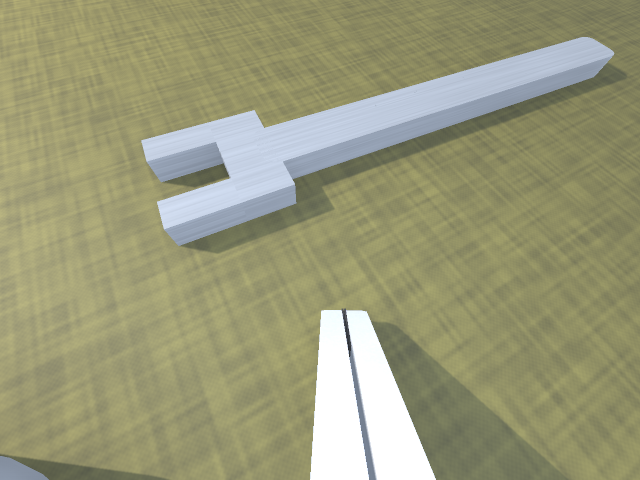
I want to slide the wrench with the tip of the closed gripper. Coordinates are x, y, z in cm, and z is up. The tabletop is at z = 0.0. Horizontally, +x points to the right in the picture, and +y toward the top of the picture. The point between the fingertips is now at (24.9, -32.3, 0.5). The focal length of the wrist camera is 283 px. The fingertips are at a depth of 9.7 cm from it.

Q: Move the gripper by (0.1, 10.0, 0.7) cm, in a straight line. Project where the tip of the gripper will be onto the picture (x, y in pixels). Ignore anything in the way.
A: (338, 108)

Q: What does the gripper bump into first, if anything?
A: The wrench

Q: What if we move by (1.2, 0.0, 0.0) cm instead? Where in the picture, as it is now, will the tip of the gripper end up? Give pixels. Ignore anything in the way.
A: (377, 318)
